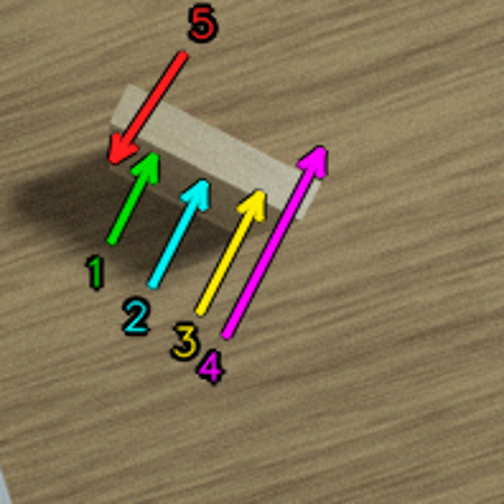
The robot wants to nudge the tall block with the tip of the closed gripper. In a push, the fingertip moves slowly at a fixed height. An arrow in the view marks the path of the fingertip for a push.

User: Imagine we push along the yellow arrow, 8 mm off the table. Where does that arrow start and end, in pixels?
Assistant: From (200, 311) to (259, 195)

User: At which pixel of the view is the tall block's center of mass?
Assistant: (198, 175)

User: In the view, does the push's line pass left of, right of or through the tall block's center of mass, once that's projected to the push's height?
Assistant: Right of it

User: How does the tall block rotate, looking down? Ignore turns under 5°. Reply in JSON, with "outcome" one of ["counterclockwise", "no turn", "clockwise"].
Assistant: {"outcome": "counterclockwise"}
